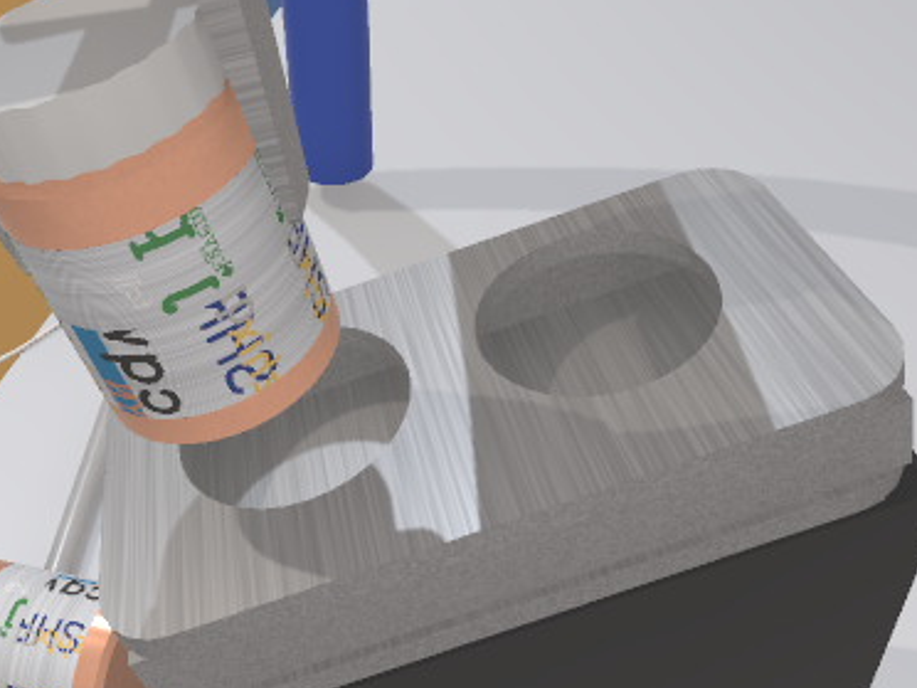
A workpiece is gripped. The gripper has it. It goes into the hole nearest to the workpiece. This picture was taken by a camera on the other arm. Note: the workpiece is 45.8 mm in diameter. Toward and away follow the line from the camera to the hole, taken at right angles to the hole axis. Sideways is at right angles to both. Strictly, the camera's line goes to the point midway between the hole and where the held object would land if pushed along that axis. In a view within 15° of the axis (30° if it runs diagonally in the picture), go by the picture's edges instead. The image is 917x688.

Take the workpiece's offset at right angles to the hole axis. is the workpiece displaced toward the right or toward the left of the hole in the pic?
toward the left
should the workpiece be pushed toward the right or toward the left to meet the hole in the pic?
toward the right
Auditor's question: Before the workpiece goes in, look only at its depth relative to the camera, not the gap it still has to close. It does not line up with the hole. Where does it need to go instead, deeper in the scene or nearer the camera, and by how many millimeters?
Deeper in the scene, 11.4 mm
